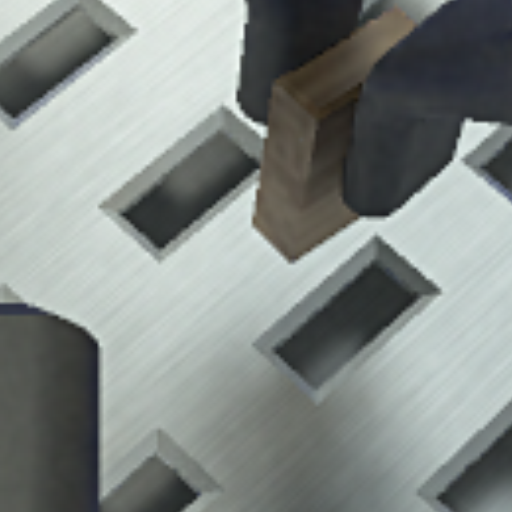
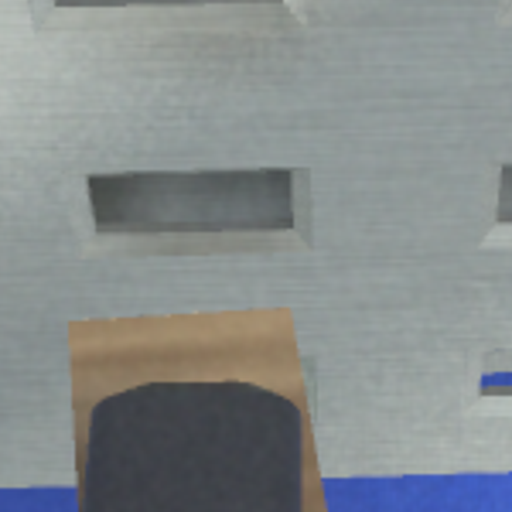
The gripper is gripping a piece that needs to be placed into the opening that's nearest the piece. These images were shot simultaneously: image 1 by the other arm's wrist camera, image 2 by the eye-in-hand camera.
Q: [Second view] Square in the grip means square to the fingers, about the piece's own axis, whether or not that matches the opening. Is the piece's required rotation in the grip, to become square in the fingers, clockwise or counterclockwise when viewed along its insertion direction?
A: Counterclockwise

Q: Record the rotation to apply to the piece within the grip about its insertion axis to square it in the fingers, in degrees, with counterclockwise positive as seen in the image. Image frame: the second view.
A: +5°

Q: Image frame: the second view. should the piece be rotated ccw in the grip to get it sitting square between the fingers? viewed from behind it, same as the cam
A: yes

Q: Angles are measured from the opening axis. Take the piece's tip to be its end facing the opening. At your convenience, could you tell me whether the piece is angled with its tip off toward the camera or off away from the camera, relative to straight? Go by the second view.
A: Away

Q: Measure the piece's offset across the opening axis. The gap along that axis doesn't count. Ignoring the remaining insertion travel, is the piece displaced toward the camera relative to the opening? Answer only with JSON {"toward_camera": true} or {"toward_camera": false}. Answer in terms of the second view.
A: {"toward_camera": true}

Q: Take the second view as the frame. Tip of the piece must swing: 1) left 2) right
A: 2

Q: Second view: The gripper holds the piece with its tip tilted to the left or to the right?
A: The tip is tilted to the left.

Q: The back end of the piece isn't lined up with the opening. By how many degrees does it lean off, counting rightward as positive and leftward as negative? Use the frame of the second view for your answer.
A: +6°

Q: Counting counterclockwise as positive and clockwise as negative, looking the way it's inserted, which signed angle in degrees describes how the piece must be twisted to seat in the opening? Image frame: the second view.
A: 4°
